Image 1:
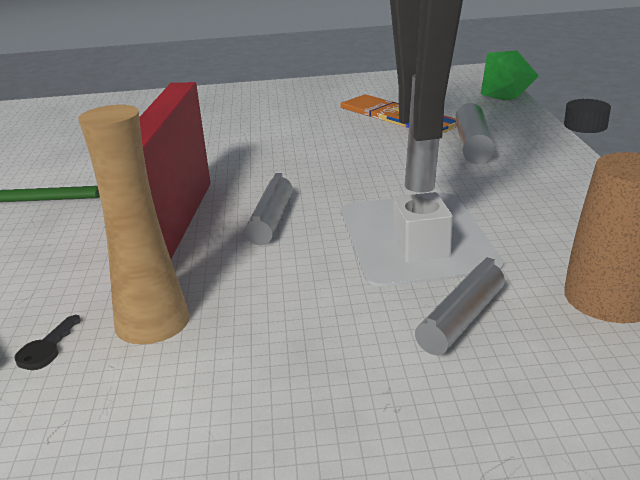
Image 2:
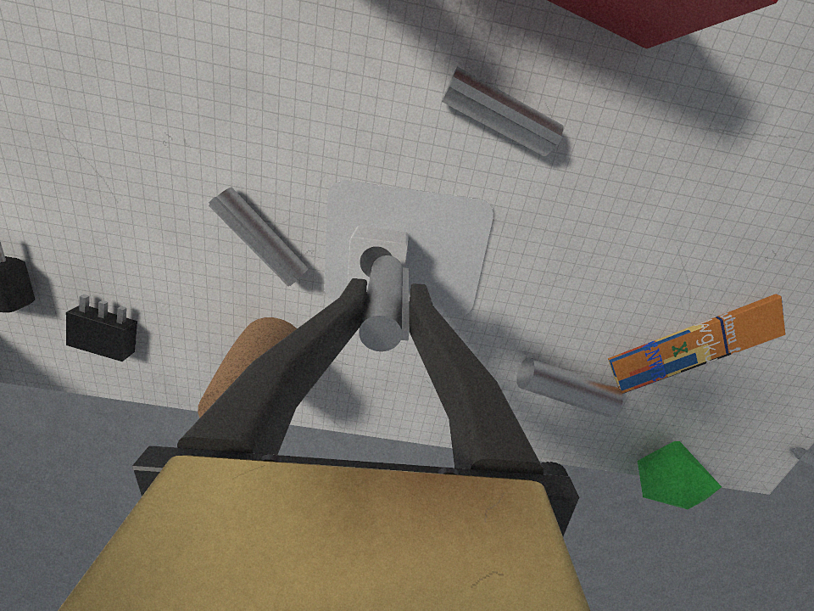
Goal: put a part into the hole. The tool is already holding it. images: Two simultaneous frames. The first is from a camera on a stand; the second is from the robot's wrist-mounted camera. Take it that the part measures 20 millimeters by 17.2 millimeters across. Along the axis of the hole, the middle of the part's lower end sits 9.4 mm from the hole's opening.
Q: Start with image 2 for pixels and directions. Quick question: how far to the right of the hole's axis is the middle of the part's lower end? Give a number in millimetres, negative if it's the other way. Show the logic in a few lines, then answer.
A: Tip at (387, 270), hole at (377, 263)
Gap along the axis ≈ 9.4 mm
Pushed straight in, it lands at (388, 264)
Its miss has a component of 11.5 px to the right
Scale that way ≈ 1.76 px/mm
Offset = 11.5 / 1.76 = 6.5 mm
=> 6.5
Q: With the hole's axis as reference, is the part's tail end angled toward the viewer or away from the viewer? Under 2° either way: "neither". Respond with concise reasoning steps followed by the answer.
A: If it were straight, the part would be seen about 20° from end-on
It's seen about 24° from end-on
Its tail end leans 24 - 20 = 4° away from the viewer, so its tip points toward the viewer
=> away
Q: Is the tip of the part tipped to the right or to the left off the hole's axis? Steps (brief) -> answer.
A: Tip at (387, 270)
50 mm back along its center line: (382, 316)
If it were straight, that would be at (380, 309)
The difference has a component of 3.2 px to the right
At about 2.34 px/mm, that's 3.2 / 2.34 = 1.4 mm
Its tail end leans asin(1.4 / 50) = 2° that way, so its tip points to the left
=> left
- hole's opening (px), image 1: (422, 206)
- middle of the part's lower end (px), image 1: (419, 186)
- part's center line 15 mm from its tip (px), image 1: (421, 161)
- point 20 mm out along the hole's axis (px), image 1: (422, 174)
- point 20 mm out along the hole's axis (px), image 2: (373, 275)
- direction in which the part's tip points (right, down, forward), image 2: [0.00, -0.48, 0.87]
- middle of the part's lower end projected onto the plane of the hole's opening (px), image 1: (419, 201)
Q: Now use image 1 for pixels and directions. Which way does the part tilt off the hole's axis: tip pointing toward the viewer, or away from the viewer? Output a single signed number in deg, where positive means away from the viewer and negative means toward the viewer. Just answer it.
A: -2
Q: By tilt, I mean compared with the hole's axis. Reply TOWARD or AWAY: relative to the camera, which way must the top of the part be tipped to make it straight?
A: TOWARD
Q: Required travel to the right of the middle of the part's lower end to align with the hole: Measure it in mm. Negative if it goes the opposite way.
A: 1.7
